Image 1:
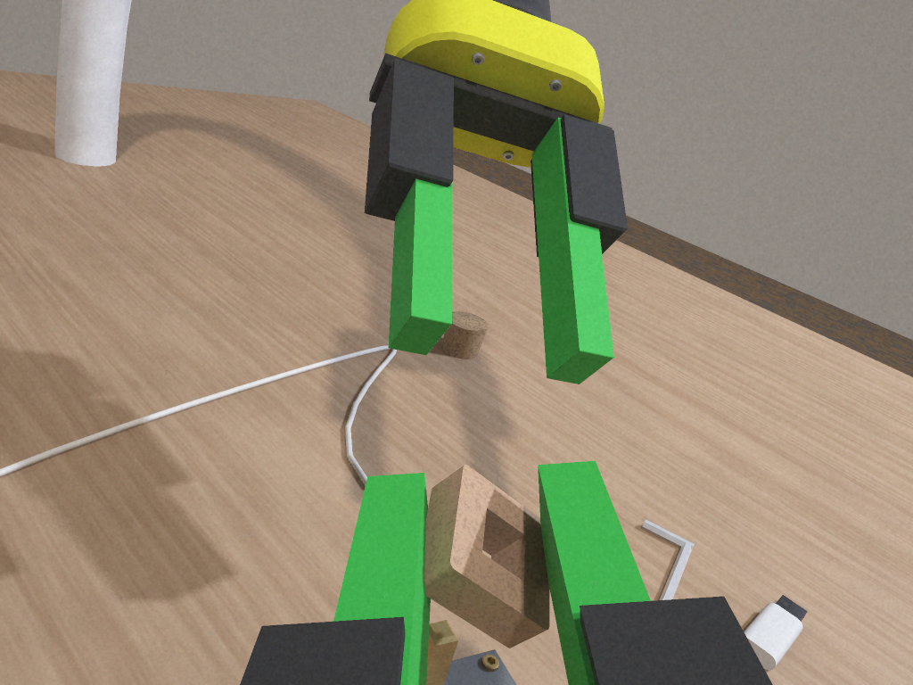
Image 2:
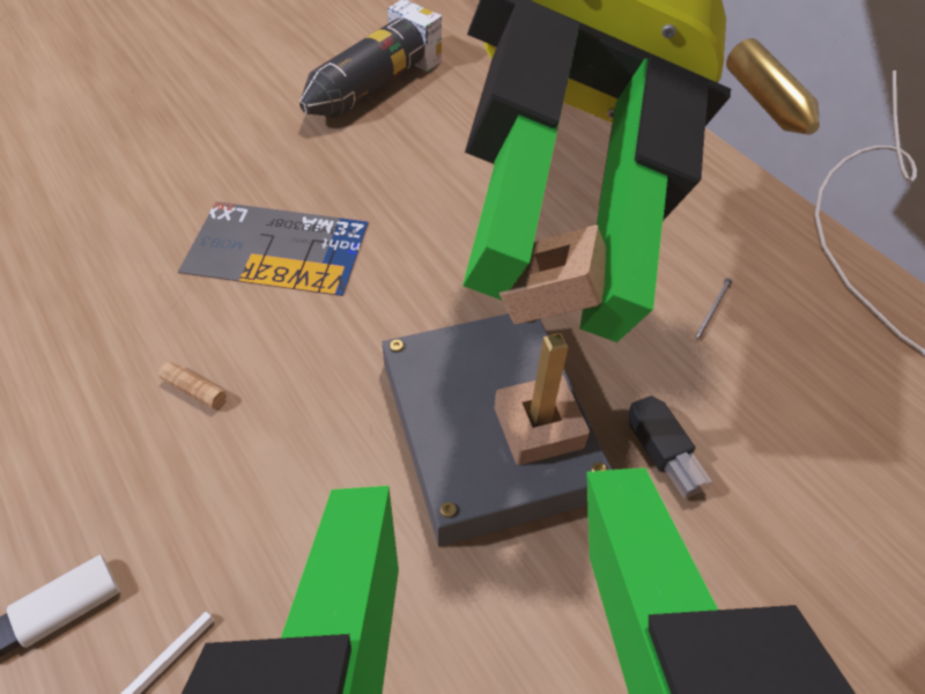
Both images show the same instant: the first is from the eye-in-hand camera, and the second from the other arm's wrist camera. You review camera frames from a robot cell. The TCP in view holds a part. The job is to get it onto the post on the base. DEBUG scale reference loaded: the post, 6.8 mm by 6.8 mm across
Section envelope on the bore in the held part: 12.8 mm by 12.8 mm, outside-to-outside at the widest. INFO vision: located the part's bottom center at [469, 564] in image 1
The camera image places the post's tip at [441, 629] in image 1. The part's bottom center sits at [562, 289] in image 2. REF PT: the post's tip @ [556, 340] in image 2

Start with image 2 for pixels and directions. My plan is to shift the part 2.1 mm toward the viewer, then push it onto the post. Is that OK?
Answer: No. Tilt the part's rear end 29° to the right and 13° toward the viewer, pivoting on its bottom. Turn it 28° anticlockwise, as seen from its rear end. Then make that move, and slide it straight on.
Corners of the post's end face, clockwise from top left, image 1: [429, 624], [446, 620], [454, 635], [437, 639]
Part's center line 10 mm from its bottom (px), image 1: [499, 547]
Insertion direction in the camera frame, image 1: [-0.23, 0.88, 0.42]
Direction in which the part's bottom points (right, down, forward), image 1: [-0.67, 0.56, 0.50]
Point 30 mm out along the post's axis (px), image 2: [567, 281]
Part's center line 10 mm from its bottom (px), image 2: [551, 264]
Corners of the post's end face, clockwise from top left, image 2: [547, 336], [559, 333], [564, 344], [552, 346]
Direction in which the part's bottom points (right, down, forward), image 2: [0.41, 0.76, 0.50]
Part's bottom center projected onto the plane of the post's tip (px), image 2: [553, 335]
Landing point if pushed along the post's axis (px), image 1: [446, 637]

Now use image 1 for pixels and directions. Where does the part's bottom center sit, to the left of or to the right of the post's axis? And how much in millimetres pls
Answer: Right, 1.7 mm
